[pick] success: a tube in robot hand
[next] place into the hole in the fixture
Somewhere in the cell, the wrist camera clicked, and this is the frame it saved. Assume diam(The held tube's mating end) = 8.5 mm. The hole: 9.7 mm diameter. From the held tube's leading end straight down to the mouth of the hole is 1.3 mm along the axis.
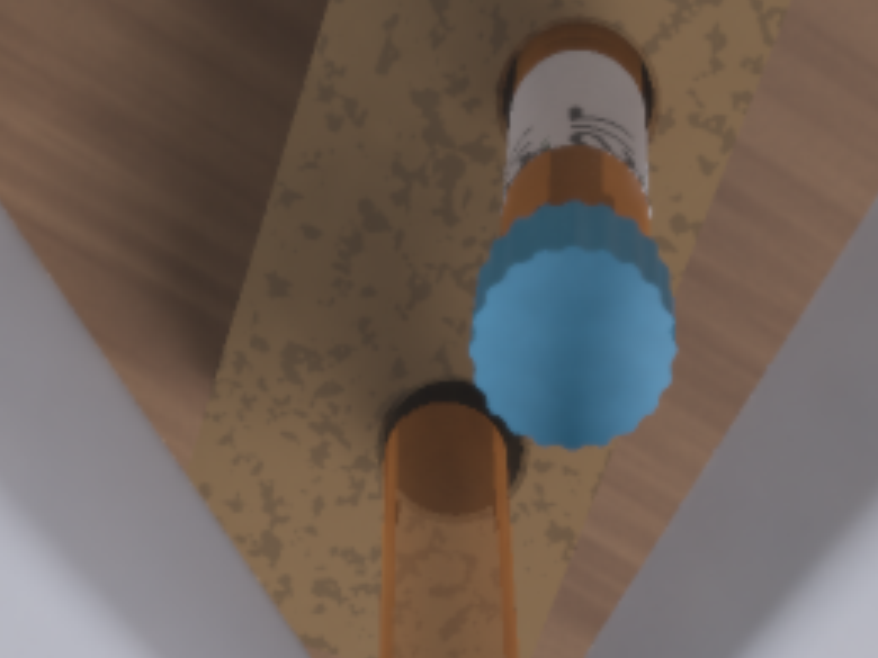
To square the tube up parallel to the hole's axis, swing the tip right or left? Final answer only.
right
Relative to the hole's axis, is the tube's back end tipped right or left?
right
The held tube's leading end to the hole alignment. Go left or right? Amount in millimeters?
0 mm
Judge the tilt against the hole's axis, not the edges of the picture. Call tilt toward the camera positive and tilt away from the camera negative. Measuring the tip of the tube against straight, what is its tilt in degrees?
+2°
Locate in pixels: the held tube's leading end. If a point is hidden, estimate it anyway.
(445, 456)
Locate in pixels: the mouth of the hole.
(452, 451)
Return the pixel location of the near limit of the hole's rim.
(460, 383)
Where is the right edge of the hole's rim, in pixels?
(522, 460)
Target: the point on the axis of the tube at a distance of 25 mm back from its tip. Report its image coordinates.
(448, 618)
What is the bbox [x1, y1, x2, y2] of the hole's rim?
[383, 382, 522, 518]
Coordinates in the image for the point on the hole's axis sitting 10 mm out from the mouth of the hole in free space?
(446, 507)
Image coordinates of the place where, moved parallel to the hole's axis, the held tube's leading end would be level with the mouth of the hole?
(446, 448)
